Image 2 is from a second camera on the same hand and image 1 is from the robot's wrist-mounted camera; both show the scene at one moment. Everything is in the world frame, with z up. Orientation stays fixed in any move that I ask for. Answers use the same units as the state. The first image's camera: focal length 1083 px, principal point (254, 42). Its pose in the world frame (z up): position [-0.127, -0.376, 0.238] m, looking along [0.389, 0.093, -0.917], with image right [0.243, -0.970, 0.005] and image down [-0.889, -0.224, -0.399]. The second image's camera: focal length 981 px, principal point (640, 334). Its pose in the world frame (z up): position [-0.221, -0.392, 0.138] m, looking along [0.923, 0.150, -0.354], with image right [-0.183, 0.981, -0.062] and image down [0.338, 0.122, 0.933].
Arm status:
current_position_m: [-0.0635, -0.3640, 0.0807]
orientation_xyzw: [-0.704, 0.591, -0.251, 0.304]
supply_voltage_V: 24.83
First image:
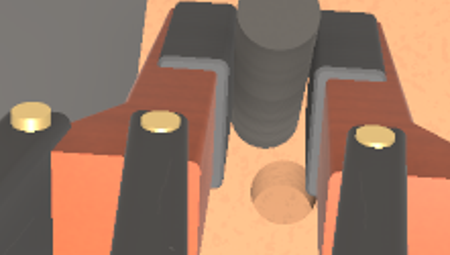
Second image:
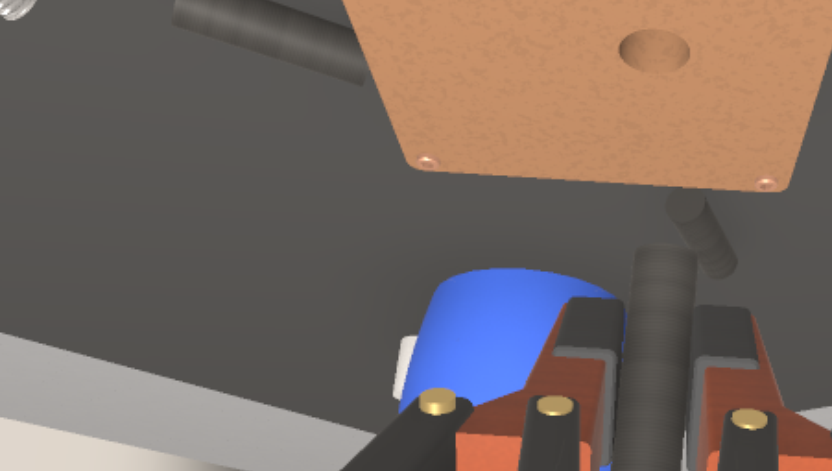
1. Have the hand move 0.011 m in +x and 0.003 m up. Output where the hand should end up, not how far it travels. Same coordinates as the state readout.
[-0.0525, -0.3640, 0.0837]

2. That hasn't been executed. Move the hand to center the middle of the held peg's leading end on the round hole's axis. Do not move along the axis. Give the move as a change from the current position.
[-0.0002, -0.0047, 0.0000]
